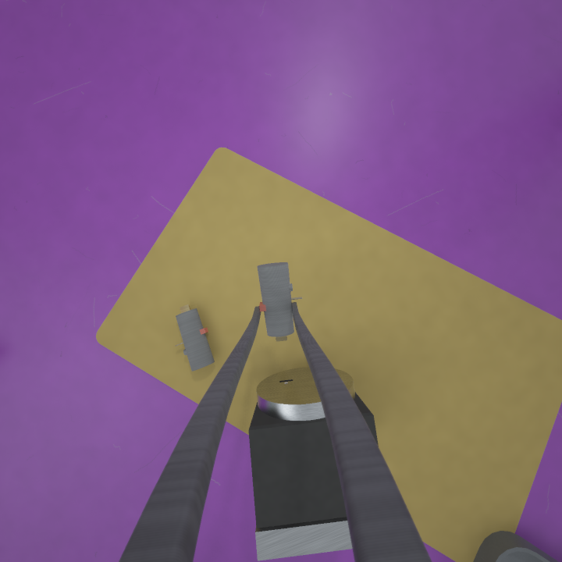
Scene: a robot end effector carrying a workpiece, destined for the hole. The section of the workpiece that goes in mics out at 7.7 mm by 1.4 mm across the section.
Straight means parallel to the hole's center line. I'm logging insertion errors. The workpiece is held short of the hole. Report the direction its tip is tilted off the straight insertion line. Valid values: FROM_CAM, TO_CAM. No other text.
FROM_CAM

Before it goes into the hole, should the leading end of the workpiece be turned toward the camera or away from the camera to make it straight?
toward

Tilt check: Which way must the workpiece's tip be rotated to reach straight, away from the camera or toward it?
The tip must be rotated 21° toward the camera.

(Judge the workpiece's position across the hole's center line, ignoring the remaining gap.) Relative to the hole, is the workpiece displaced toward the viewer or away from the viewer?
Toward the viewer
